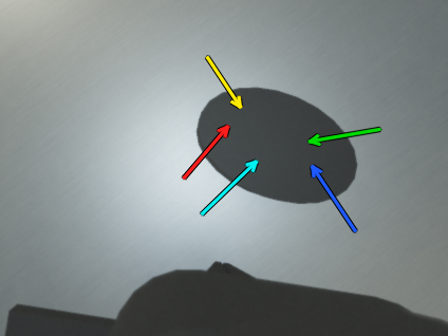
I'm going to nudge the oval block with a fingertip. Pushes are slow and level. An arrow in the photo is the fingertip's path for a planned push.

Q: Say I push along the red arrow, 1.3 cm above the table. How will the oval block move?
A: It slides, and turns clockwise by about 30° (seen from above).
